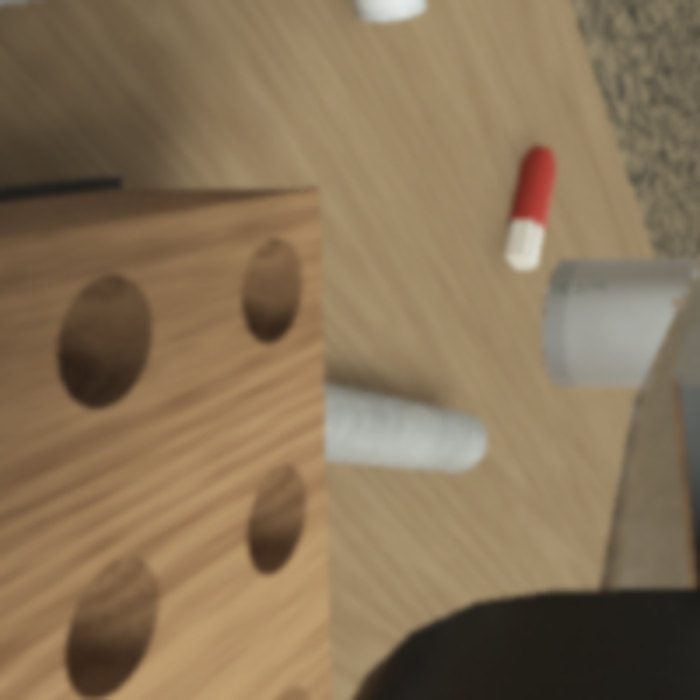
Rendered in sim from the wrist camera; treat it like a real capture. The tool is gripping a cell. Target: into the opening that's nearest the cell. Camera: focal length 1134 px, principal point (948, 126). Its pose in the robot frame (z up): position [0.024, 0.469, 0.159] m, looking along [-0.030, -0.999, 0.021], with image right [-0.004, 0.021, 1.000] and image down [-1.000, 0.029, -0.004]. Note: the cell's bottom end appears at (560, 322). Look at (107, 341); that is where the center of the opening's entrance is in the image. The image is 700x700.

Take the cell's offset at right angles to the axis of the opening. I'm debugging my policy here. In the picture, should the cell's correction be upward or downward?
Downward
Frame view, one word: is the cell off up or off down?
up
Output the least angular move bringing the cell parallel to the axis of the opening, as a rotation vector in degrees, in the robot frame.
[0, 0, 0]
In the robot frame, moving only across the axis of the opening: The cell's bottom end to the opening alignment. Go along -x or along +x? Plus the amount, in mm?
-x, 2 mm
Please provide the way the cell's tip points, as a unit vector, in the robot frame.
[0.00, 0.01, -1.00]
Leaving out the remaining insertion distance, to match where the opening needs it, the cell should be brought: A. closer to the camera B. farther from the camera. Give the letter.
A
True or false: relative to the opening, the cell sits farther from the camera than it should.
True
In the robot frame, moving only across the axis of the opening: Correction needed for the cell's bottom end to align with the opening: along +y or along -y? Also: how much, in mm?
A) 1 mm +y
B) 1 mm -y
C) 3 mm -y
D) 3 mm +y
D
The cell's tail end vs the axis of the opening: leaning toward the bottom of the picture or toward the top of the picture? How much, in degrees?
0°
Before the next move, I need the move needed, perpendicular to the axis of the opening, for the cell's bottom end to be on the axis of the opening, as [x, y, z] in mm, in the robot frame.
[-1.6, 2.9, 0.0]
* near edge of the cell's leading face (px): (540, 322)
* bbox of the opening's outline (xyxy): [56, 274, 152, 409]
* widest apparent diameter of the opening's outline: 137 px
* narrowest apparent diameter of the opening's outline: 93 px
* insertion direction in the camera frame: [-1.00, 0.00, -0.02]
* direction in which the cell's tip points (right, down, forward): [-1.00, 0.01, -0.03]
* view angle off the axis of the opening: 55°
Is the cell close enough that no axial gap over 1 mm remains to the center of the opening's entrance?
no
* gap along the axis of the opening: 63 mm
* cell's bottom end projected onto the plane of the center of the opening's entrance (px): (121, 326)
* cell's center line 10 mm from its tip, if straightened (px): (629, 322)
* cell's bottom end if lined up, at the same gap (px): (554, 337)
